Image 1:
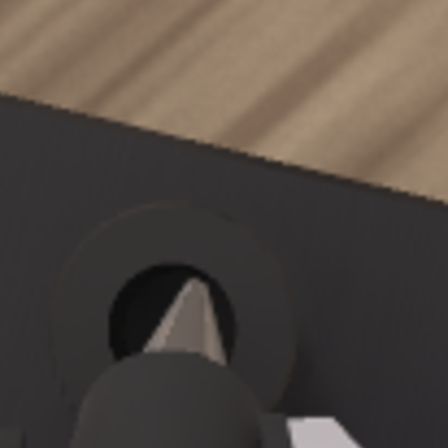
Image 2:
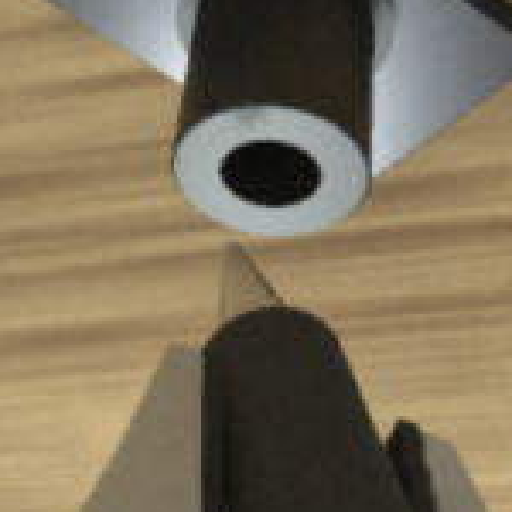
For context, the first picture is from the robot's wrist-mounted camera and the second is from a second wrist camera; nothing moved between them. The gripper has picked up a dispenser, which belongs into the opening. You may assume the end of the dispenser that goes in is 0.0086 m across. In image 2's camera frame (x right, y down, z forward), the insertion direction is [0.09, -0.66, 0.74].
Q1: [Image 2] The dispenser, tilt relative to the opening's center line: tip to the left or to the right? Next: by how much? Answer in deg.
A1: left, 12°
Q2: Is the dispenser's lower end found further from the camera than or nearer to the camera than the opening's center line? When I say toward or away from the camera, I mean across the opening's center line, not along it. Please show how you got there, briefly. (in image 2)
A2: Tip at (231, 249), opening at (270, 174)
Gap along the axis ≈ 8.0 mm
Pushed straight in, it lands at (238, 182)
Its miss has a component of 11.8 px further from the camera
Scale that way ≈ 6.9 px/mm
Offset = 11.8 / 6.9 = 1.7 mm
=> further
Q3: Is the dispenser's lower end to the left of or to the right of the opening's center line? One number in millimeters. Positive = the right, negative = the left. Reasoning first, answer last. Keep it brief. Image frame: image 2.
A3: Tip at (231, 249), opening at (270, 174)
Gap along the axis ≈ 8.0 mm
Pushed straight in, it lands at (238, 182)
Its miss has a component of 30.6 px to the left
Scale that way ≈ 10.5 px/mm
Offset = 30.6 / 10.5 = 2.9 mm
=> -2.9
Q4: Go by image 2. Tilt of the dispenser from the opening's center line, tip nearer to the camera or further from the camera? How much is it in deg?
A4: further, 25°
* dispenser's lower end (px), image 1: (196, 290)
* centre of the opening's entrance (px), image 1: (171, 329)
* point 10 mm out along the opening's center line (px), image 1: (165, 327)
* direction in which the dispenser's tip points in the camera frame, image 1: [0.11, -0.20, 0.97]
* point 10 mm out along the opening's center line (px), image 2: (262, 259)
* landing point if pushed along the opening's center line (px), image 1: (199, 293)
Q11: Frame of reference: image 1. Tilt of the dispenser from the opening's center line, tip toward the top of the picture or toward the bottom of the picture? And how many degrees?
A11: up, 27°
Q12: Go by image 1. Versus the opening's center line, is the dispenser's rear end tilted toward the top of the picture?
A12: no
